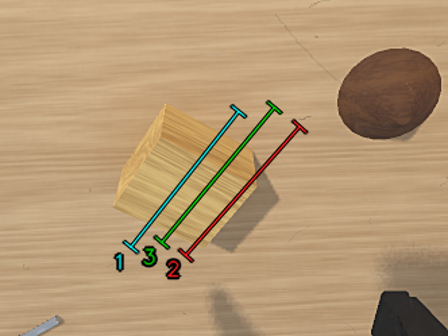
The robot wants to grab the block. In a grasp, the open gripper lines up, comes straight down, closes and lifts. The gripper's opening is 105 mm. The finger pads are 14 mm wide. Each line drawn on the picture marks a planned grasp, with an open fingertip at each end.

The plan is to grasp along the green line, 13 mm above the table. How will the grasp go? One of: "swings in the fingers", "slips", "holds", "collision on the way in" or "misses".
holds
